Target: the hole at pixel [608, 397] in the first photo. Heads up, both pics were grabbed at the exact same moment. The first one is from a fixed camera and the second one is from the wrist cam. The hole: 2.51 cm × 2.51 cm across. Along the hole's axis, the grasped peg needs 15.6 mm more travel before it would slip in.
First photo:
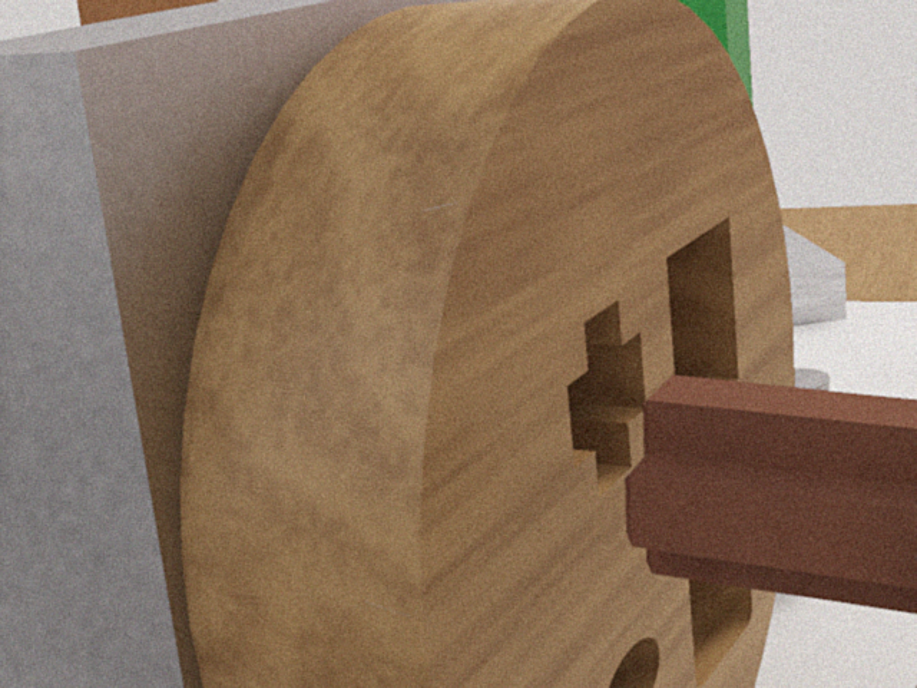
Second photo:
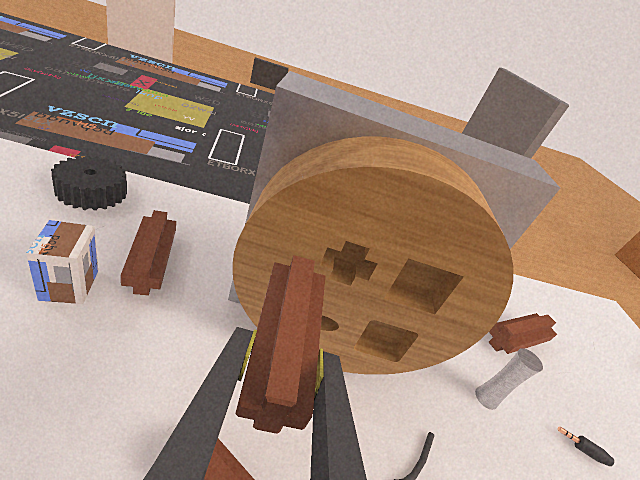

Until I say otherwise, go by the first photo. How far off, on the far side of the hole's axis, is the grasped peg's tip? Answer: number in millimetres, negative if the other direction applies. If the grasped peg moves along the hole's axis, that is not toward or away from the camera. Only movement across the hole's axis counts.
-20.1
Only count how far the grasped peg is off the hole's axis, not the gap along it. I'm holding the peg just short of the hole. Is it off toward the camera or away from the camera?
It's off toward the camera.
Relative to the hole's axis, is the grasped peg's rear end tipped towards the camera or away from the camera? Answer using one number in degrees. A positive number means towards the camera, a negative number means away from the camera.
-4.2
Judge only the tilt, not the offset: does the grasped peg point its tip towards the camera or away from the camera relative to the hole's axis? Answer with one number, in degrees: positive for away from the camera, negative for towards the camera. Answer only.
-4.2
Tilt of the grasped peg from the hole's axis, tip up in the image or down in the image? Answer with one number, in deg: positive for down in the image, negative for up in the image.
-2.0
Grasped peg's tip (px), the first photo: (654, 473)
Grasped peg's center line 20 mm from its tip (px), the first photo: (816, 493)
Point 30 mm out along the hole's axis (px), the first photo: (821, 411)
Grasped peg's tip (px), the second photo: (298, 274)
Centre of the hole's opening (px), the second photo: (348, 264)
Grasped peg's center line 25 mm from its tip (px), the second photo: (289, 320)
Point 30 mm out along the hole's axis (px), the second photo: (344, 311)
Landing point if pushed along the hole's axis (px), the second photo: (303, 252)
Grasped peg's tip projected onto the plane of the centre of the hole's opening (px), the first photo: (539, 462)
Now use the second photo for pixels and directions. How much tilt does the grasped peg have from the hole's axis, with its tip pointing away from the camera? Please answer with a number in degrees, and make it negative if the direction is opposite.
-3.9
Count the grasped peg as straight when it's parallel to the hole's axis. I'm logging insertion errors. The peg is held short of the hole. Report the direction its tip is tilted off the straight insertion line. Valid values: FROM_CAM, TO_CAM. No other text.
TO_CAM
